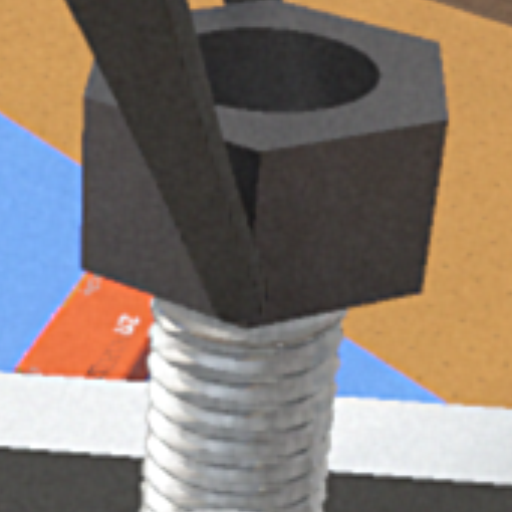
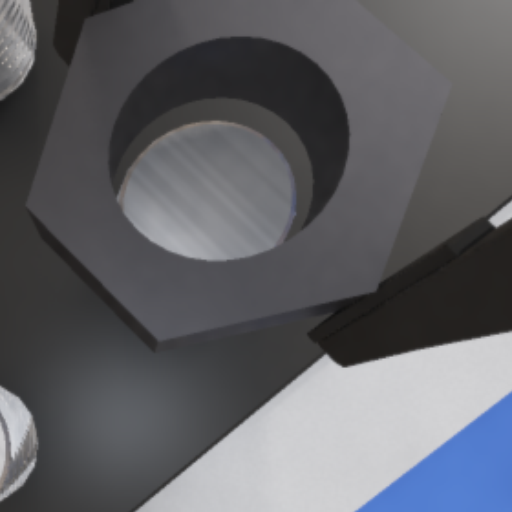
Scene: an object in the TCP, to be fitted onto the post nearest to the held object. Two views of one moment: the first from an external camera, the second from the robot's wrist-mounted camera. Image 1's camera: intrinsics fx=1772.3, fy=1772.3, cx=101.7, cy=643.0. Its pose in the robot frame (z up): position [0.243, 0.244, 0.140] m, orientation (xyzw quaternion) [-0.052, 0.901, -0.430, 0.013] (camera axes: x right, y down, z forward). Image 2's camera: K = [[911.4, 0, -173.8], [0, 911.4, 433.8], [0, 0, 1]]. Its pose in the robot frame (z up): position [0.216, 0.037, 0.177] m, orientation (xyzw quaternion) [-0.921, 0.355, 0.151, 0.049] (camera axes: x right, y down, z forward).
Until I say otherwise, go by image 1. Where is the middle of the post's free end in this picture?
(249, 288)
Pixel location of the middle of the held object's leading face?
(253, 238)
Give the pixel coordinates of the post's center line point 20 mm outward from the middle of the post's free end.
(262, 127)
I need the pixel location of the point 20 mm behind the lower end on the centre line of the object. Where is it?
(267, 71)
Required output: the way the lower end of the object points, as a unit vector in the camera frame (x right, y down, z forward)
[-0.02, 0.77, 0.63]
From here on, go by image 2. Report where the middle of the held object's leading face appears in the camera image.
(209, 192)
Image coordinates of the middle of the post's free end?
(205, 203)
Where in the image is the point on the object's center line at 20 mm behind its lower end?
(224, 150)
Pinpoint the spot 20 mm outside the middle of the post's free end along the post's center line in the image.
(219, 165)
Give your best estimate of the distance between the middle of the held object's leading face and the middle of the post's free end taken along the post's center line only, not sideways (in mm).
6.5 mm
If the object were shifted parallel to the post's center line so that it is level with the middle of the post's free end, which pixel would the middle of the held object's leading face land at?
(205, 203)
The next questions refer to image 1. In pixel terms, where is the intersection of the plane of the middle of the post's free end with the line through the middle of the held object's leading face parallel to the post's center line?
(249, 288)
